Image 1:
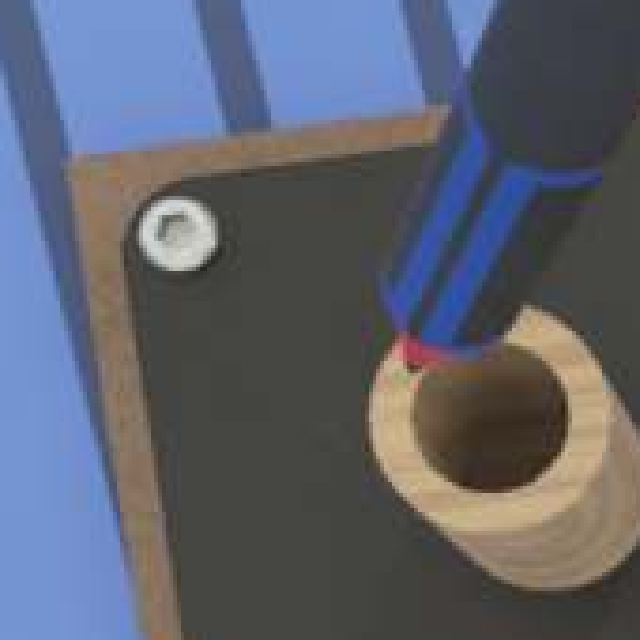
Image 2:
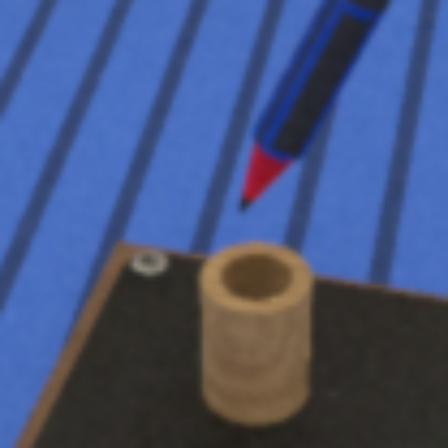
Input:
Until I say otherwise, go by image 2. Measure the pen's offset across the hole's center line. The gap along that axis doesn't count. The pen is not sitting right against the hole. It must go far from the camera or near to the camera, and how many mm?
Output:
Near to the camera, by 1.9 mm.

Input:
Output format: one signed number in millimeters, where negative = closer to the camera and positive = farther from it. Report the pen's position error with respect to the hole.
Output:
1.9

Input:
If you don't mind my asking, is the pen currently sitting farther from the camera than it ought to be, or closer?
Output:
farther

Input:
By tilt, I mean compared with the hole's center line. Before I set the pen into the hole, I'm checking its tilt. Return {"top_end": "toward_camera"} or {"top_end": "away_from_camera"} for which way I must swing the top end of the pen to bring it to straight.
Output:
{"top_end": "away_from_camera"}

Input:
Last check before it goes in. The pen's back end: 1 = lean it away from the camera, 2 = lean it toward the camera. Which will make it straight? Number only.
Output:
1

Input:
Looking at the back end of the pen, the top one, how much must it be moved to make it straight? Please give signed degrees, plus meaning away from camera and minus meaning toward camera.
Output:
+5°

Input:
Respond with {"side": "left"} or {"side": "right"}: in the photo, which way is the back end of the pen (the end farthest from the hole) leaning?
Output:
{"side": "right"}

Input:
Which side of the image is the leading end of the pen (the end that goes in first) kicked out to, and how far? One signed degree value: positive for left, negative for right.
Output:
22°

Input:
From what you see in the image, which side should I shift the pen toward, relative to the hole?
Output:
The right
